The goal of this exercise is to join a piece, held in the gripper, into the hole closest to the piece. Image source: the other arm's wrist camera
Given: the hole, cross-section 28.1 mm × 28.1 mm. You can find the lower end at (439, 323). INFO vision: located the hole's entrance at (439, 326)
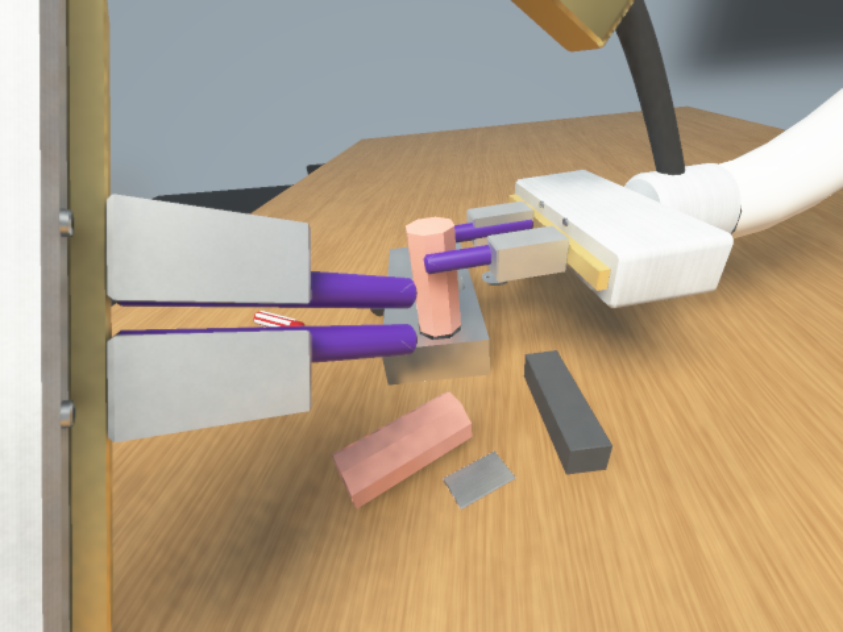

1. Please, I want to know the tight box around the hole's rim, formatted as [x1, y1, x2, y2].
[419, 314, 460, 338]

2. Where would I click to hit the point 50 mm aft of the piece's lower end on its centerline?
(432, 258)

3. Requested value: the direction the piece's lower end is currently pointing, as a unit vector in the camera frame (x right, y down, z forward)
[0.11, 0.82, 0.56]

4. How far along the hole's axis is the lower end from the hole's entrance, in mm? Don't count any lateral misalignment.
2.1 mm

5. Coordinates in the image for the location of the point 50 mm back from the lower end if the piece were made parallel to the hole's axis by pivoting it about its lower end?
(432, 258)

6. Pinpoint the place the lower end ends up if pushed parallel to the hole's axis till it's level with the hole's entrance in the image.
(439, 325)
